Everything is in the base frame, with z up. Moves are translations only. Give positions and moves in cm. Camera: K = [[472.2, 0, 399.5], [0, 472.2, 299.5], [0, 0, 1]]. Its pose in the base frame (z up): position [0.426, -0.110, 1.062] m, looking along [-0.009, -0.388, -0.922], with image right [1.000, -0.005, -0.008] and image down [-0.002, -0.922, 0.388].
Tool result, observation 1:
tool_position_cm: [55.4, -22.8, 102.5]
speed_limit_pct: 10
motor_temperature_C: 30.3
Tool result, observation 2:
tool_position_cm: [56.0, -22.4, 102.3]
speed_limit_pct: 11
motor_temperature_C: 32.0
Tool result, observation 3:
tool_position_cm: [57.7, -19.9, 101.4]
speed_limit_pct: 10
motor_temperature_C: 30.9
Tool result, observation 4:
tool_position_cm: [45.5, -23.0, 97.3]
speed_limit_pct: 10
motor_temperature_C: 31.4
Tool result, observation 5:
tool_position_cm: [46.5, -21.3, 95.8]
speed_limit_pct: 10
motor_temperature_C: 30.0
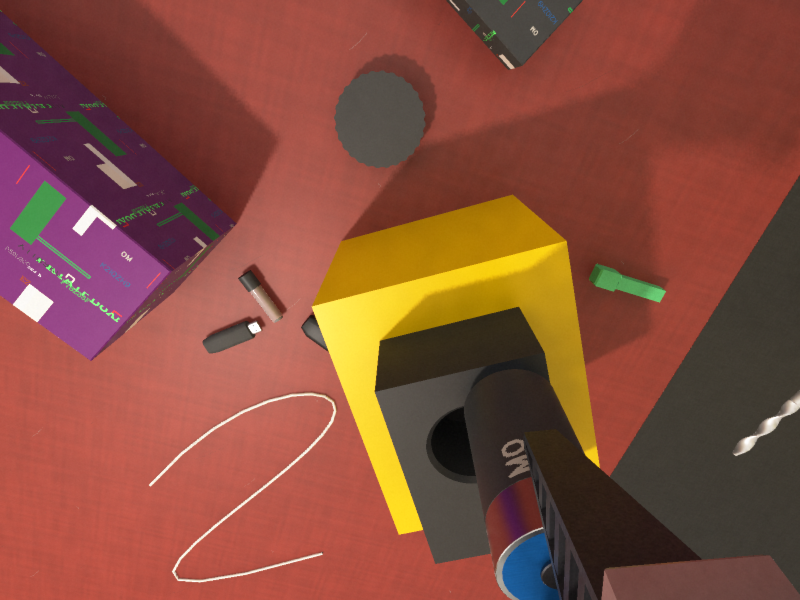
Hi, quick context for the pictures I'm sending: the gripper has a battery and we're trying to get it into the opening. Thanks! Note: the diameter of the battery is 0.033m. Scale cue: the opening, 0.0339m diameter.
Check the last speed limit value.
10%
